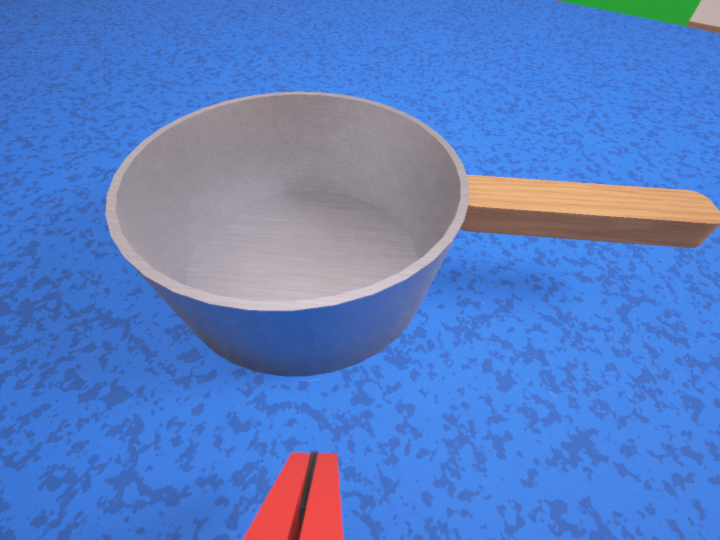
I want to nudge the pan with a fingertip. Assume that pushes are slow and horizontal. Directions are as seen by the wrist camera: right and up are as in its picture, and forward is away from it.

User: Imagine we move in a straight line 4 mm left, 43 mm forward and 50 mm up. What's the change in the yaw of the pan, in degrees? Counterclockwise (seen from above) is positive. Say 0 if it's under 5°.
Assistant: 0

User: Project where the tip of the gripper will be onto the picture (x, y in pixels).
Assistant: [317, 292]

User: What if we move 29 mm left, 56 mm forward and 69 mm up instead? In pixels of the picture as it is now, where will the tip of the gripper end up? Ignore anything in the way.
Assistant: [264, 248]

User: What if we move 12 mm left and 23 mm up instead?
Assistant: [273, 386]

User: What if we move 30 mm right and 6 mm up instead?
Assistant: [411, 444]

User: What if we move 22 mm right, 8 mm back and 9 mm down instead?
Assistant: [387, 510]
